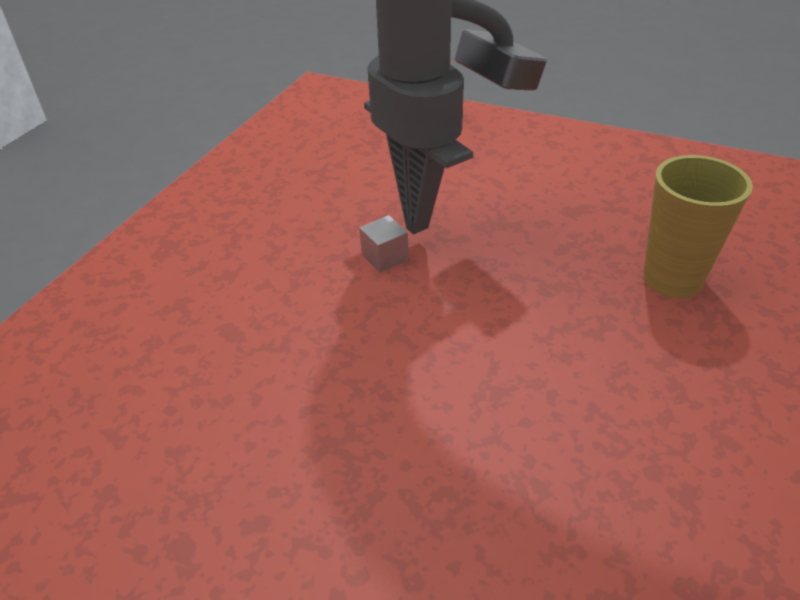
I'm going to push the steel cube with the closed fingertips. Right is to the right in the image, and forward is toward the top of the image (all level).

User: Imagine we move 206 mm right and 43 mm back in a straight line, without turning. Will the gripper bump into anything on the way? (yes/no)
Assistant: yes
